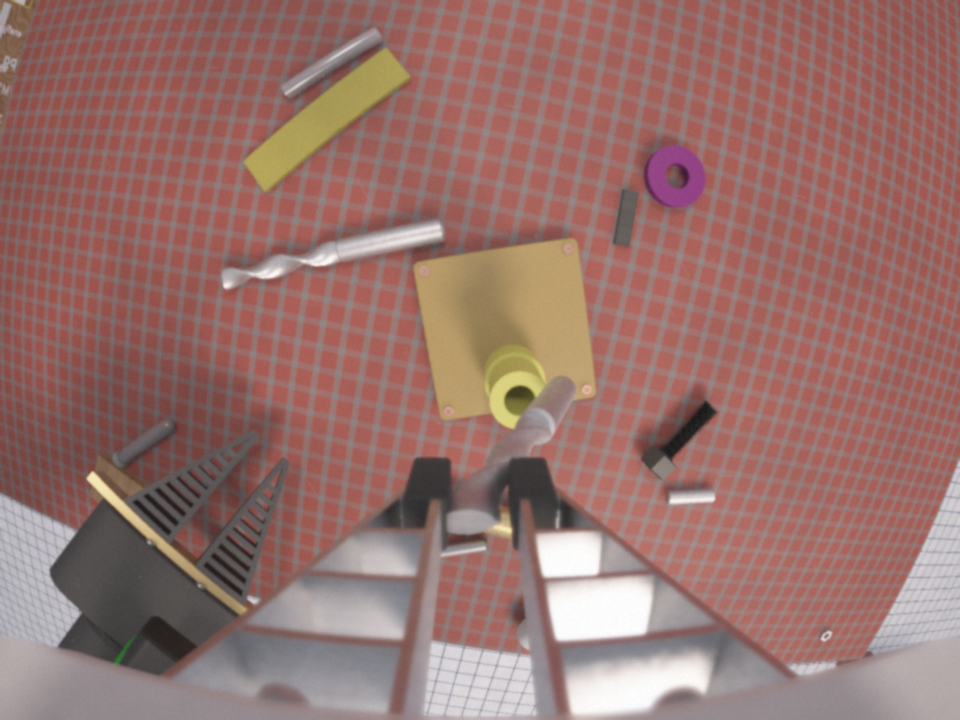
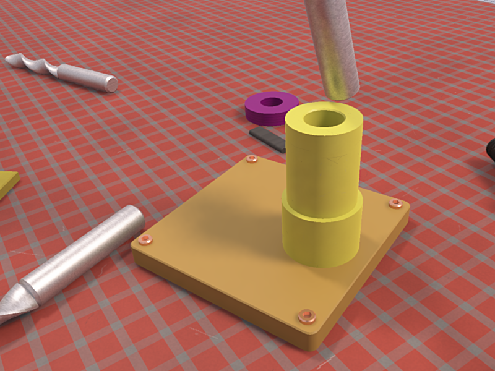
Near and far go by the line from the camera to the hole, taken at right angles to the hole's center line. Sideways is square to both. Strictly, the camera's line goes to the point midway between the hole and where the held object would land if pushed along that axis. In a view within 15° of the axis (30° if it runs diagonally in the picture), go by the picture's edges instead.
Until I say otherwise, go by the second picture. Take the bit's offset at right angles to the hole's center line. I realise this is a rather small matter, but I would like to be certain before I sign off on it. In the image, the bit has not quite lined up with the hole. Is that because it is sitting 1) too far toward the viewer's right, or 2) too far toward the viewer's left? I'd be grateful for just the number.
1
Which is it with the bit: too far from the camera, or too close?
Too far from the camera, 17.9 mm.
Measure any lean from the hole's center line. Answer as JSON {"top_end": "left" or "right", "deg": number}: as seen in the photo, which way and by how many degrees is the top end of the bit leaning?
{"top_end": "left", "deg": 11}
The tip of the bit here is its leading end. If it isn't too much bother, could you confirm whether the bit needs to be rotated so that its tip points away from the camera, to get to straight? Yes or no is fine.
No
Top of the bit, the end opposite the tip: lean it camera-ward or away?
Away
